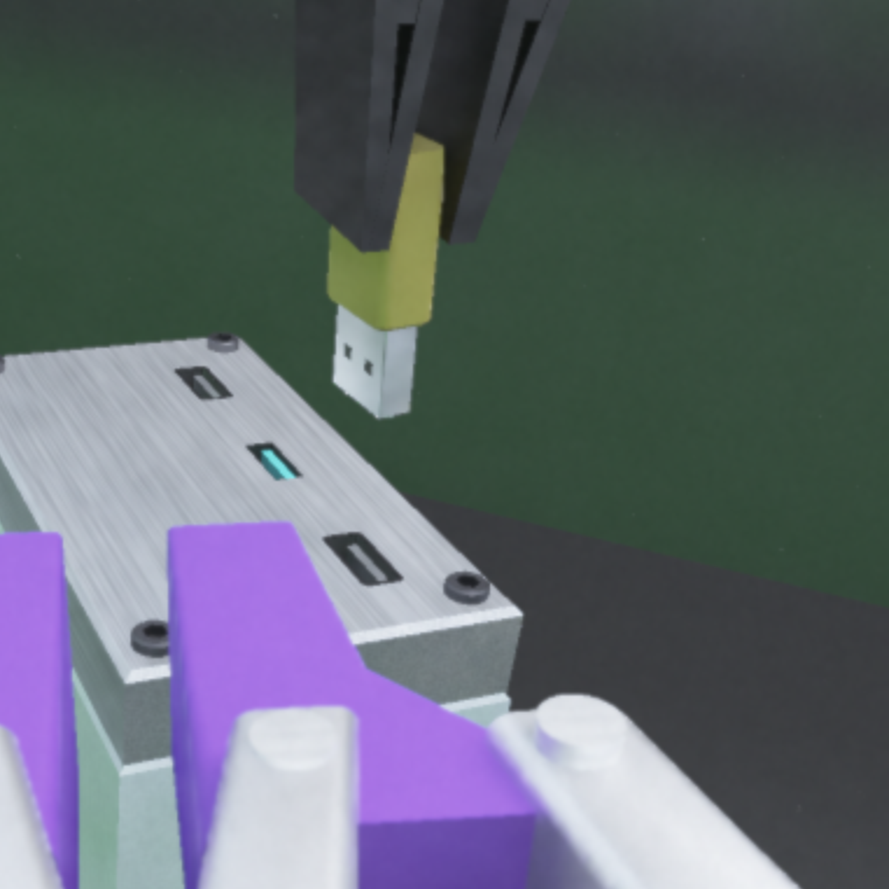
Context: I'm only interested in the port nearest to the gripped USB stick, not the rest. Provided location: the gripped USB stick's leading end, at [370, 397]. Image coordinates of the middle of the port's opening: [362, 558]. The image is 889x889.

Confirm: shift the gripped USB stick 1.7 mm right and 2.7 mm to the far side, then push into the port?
No. That move goes the wrong way. Tilt the gripped USB stick's top 3 degrees right, pivoting on its tip. Turn it 3 degrees clockwise, as seen from its top. Move the gripped USB stick 1.7 mm right and 2.7 mm to the near side. Then slide it straight in.

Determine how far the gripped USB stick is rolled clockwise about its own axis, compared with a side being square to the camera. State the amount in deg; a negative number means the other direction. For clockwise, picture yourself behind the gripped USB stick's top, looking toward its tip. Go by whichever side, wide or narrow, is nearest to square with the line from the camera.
-32

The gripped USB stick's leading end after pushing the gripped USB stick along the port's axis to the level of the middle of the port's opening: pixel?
[351, 547]
